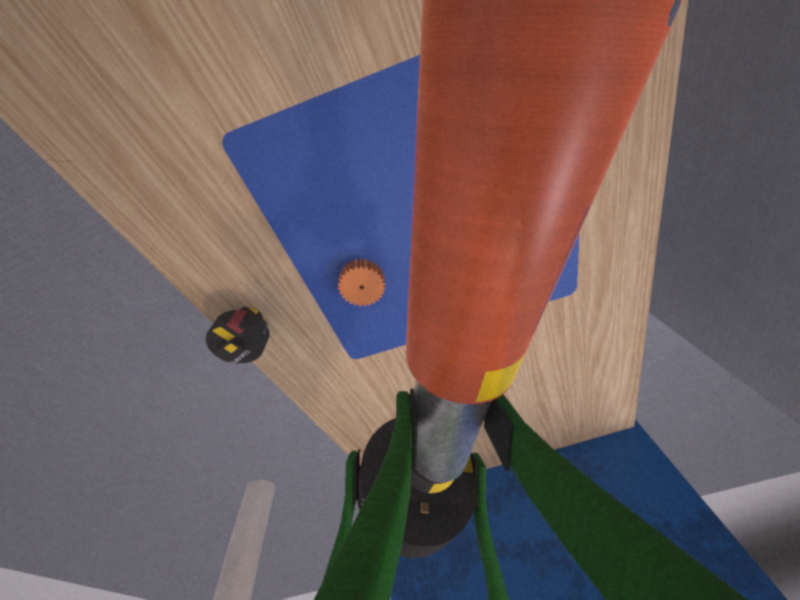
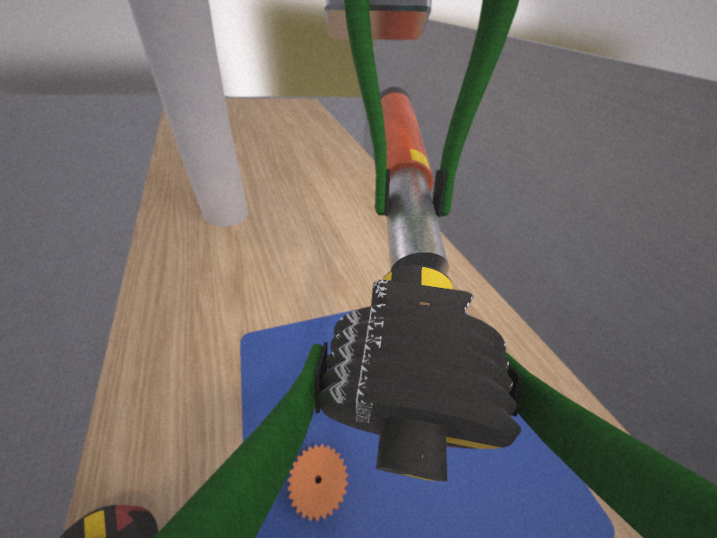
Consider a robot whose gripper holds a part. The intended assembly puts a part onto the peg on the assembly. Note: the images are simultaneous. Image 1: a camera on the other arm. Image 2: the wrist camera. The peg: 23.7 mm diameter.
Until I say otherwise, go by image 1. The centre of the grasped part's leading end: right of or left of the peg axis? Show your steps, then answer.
Leading end at [433, 446], peg at [438, 450]
Gap along the axis ≈ 5.0 mm
Pushed straight on, it lands at [434, 440]
Its miss has a component of 5.8 px left
Scale that way ≈ 2.5 px/mm
Offset = 5.8 / 2.5 = 2.3 mm
So: Left
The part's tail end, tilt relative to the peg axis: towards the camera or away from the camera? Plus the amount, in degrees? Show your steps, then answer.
Leading end at [433, 446]
30 mm back along its center line: [418, 473]
If it were straight, that would be at [427, 473]
The difference has a component of 3.2 px towards the camera
At about 2.17 px/mm, that's 3.2 / 2.17 = 1.5 mm
Its tail end leans asin(1.5 / 30) = 3° that way, so its leading end points away from the camera
So: 3° towards
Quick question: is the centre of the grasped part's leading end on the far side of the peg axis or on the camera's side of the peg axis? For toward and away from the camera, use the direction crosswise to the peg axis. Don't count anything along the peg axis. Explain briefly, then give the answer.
Image 1: leading end at [433, 446], peg at [438, 450]
Image 2: leading end at [416, 286], peg at [419, 271]
Let g be the gap along the axis, d the offset away from image 1's camera, and s the offset to the right in image 1
s ≈ -2.3 mm
In image 1 it looks -0.9 mm out along the axis: 0.42 g - 0.91 d - 0.02 s = -0.9
In image 2 it looks 6.0 mm out along the axis: 0.8 g + 0.6 d - 0.01 s = 6.0
Solving: g = 5.0 mm, d = 3.3 mm
So: Far side
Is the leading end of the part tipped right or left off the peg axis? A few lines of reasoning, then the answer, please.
Leading end at [433, 446]
30 mm back along its center line: [418, 473]
If it were straight, that would be at [427, 473]
The difference has a component of 9.3 px left
At about 2.09 px/mm, that's 9.3 / 2.09 = 4.4 mm
Its tail end leans asin(4.4 / 30) = 8° that way, so its leading end points right
So: Right
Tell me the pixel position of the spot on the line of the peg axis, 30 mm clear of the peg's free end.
[431, 478]
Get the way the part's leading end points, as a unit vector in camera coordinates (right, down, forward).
[0.17, -0.76, -0.62]
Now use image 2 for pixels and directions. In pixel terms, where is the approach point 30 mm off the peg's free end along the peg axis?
[430, 341]
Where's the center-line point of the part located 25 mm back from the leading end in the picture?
[413, 344]
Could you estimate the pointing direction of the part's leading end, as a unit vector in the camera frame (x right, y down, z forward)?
[0.17, -0.77, 0.61]
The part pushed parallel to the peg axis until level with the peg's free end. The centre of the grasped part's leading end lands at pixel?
[414, 276]
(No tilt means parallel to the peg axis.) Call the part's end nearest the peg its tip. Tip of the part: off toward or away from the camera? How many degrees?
Away, 3°
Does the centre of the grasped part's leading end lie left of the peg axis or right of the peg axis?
Left
